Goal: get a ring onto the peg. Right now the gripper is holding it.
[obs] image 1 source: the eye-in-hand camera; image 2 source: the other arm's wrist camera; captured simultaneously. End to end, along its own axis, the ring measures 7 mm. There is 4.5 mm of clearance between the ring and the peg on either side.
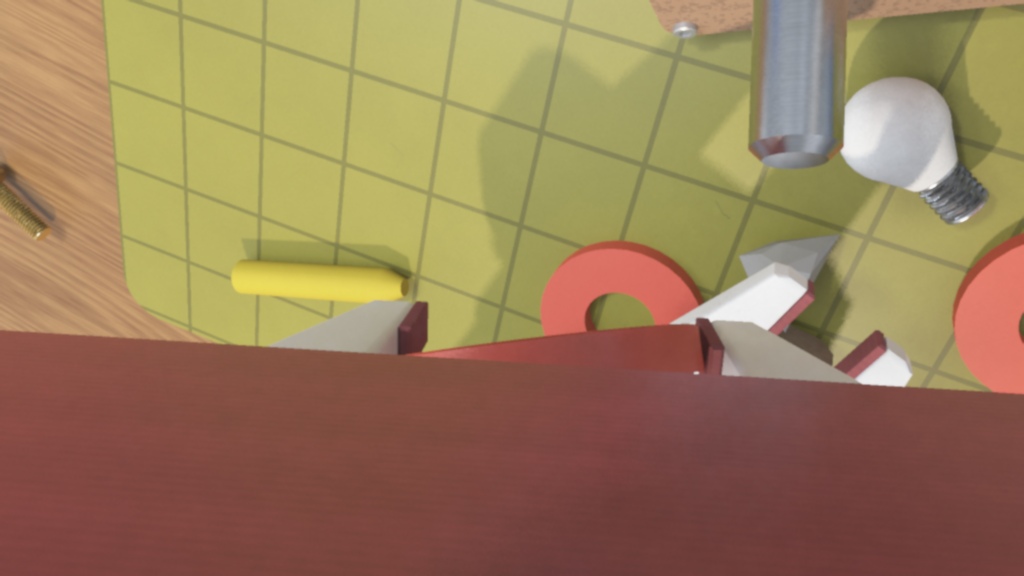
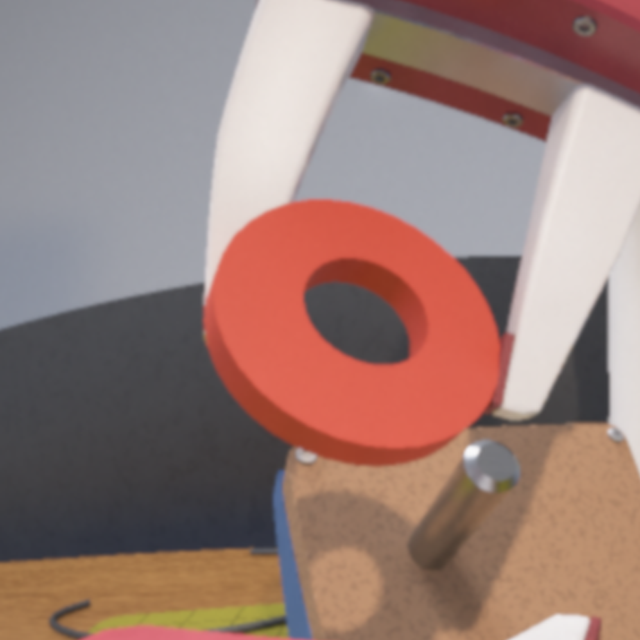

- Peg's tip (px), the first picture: (794, 160)
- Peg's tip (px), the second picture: (496, 461)
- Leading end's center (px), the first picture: (521, 347)
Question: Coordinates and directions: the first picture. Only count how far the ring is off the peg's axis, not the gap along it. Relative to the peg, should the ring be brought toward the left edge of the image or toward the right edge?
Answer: It should be brought toward the right edge.
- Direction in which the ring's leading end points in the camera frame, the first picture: [-0.12, -0.99, 0.11]
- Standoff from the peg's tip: 30.0 mm
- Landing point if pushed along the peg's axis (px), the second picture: (321, 426)
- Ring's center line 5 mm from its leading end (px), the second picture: (364, 314)
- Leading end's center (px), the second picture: (352, 332)
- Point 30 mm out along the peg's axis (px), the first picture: (789, 363)
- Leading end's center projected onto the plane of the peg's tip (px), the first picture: (533, 150)
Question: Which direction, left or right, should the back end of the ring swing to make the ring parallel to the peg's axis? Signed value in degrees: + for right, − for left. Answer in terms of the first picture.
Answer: -10
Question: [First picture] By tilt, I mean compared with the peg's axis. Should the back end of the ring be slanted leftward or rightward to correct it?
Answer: It should be slanted leftward.
